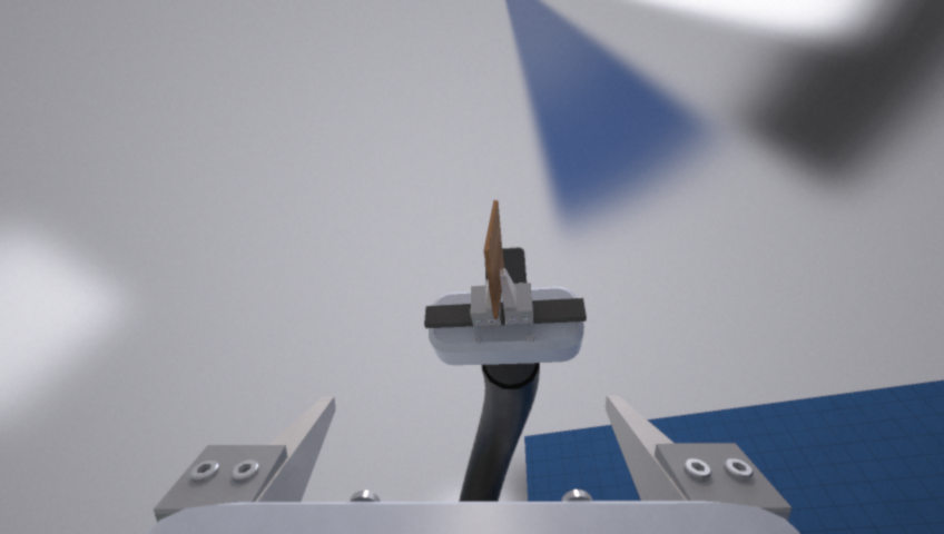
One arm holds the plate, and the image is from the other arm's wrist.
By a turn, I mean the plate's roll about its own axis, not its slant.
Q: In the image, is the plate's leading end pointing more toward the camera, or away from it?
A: toward

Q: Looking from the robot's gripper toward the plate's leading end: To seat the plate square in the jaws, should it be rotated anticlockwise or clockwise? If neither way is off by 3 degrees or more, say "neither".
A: clockwise

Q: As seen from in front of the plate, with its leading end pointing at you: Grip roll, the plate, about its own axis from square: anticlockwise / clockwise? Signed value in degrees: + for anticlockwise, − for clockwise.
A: -9

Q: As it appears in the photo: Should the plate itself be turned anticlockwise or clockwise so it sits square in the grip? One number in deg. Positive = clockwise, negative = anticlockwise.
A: -9

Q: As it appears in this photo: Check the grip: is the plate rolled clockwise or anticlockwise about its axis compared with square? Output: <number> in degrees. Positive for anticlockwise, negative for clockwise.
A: -9
